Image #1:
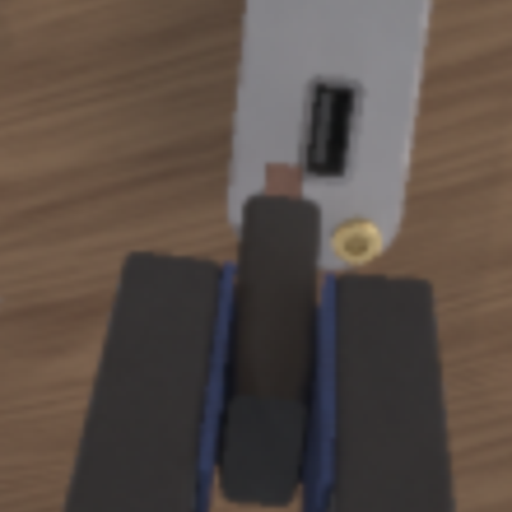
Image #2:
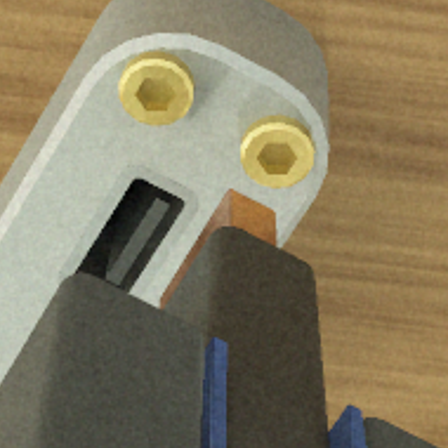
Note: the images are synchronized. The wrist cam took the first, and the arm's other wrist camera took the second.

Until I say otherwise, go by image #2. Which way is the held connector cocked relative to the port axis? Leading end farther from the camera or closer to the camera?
Farther

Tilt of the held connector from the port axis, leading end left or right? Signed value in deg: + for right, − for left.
-2

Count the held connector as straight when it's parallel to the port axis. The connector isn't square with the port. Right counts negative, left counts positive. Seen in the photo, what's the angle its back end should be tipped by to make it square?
2°

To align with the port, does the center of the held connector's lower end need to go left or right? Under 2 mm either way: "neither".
Left

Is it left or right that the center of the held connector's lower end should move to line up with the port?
Left

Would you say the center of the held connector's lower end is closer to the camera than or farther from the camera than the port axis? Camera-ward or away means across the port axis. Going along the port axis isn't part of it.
Closer

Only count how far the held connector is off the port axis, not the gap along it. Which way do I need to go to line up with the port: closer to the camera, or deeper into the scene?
Deeper into the scene.
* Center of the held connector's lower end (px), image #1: (280, 204)
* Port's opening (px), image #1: (330, 131)
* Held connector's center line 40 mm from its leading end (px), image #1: (265, 405)
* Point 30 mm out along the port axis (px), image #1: (331, 239)
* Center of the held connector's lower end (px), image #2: (217, 255)
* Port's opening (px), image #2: (127, 242)
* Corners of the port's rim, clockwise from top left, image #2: (135, 174), (187, 201), (119, 307), (68, 282)
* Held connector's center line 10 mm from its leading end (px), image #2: (215, 316)
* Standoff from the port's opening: 8 mm
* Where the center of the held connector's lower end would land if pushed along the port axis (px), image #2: (221, 208)
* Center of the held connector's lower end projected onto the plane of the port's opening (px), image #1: (281, 178)

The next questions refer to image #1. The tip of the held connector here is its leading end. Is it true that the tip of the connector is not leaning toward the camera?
No

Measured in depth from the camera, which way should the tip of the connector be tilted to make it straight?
Away from the camera
